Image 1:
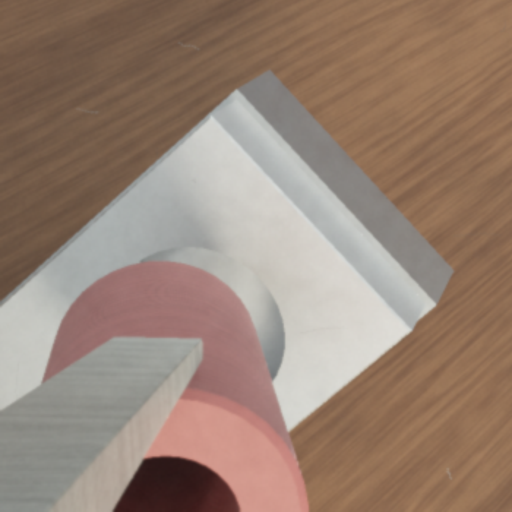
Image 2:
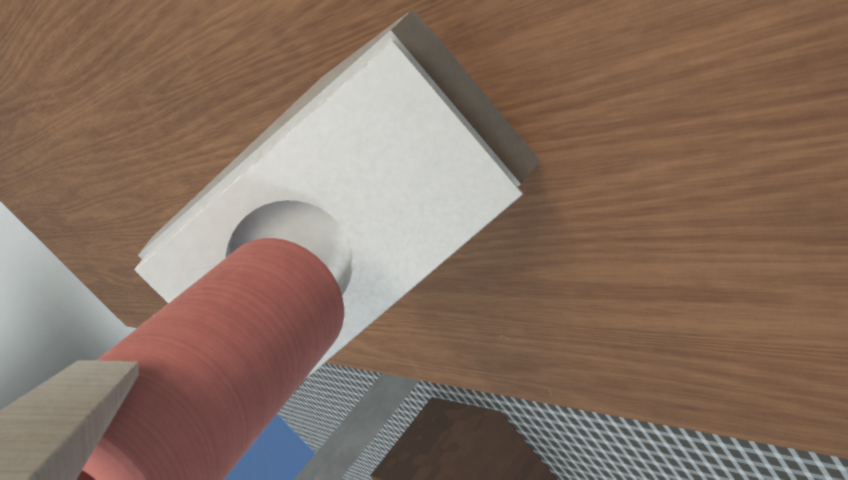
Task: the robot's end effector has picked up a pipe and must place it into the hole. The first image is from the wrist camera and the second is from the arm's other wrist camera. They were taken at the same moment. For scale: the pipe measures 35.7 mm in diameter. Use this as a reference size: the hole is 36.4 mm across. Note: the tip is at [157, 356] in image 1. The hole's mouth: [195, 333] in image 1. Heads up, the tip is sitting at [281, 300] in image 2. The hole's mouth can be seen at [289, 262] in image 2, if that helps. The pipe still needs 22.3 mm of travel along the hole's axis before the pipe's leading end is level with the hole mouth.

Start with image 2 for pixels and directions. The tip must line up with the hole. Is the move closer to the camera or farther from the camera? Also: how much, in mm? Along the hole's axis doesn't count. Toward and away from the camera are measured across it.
Closer, 4.4 mm
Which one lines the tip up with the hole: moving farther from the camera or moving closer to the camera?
Closer
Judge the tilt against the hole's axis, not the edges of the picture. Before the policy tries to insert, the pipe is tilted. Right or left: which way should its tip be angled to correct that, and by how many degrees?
Left, 20 degrees
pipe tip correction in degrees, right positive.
-20
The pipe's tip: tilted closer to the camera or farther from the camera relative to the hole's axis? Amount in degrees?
Closer, 12°
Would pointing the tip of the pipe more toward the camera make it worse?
Yes
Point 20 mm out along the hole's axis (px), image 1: [157, 373]
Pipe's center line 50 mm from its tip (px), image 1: [158, 439]
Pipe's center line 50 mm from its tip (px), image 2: [182, 399]
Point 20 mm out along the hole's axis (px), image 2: [285, 282]
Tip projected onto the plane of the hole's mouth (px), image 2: [285, 276]
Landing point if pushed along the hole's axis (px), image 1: [200, 313]
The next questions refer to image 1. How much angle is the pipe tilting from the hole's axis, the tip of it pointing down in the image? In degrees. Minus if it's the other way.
7
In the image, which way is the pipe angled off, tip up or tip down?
Tip down
